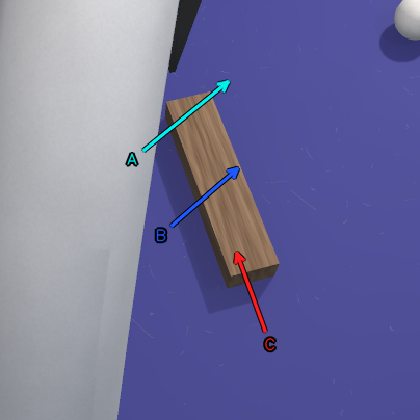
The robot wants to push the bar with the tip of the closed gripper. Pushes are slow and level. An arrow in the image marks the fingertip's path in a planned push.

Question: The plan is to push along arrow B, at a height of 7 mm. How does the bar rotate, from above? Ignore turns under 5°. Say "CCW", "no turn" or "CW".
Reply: no turn
